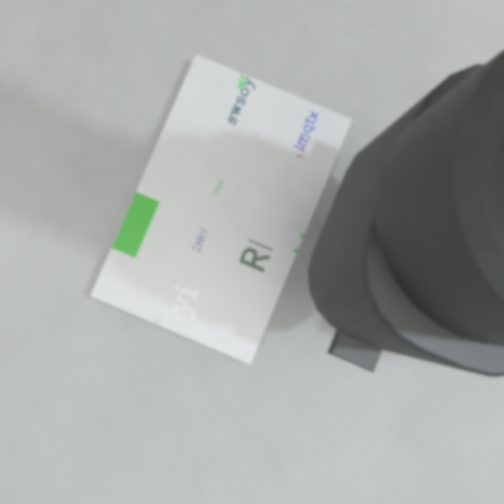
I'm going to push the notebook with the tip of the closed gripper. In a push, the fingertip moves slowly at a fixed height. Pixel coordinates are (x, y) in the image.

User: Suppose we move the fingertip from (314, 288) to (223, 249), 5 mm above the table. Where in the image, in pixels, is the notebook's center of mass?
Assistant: (221, 208)

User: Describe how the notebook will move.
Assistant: It slides, and turns clockwise by about 15° (seen from above).
